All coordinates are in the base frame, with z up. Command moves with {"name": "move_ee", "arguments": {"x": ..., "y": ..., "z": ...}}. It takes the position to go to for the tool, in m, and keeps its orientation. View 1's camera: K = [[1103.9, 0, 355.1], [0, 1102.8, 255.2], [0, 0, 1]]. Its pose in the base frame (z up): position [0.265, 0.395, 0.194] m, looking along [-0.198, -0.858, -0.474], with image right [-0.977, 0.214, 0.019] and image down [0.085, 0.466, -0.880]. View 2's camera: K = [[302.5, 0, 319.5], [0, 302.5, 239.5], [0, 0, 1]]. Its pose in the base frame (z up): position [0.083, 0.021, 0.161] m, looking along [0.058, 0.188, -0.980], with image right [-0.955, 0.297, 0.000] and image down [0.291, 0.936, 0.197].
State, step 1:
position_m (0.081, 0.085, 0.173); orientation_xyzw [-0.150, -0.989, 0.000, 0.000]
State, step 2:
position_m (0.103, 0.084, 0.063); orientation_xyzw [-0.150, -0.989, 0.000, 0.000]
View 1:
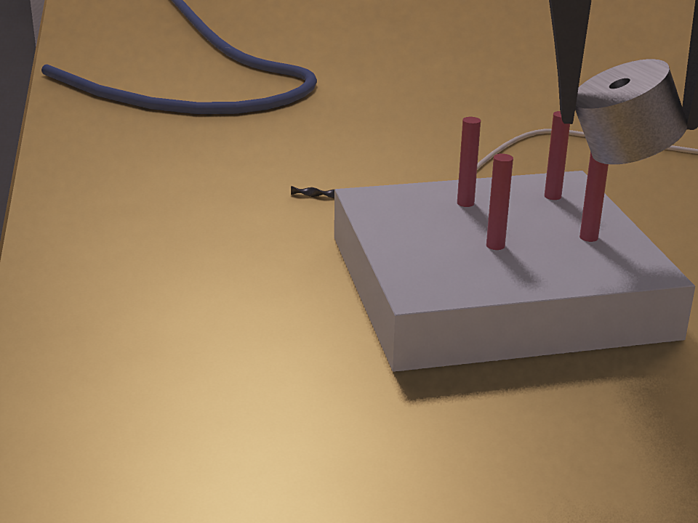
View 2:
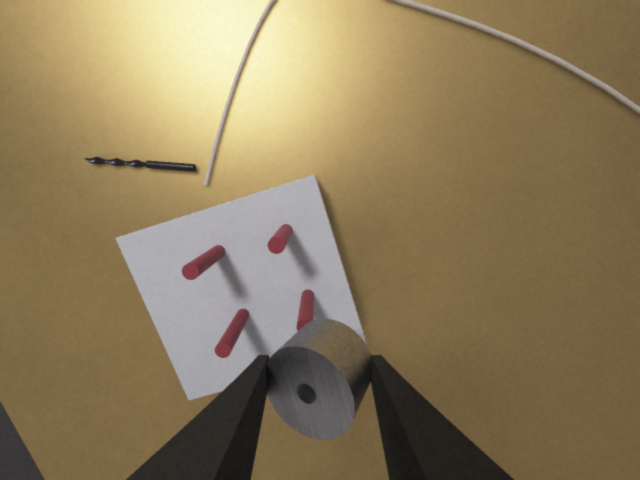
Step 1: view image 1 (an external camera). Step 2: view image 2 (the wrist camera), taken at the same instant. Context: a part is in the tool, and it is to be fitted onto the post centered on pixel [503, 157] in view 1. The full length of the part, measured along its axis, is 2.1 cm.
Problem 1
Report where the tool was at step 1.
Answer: (0.081, 0.085, 0.173)
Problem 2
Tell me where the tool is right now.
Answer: (0.103, 0.084, 0.063)
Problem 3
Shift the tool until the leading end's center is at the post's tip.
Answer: {"name": "move_ee", "arguments": {"x": 0.145, "y": 0.073, "z": 0.055}}
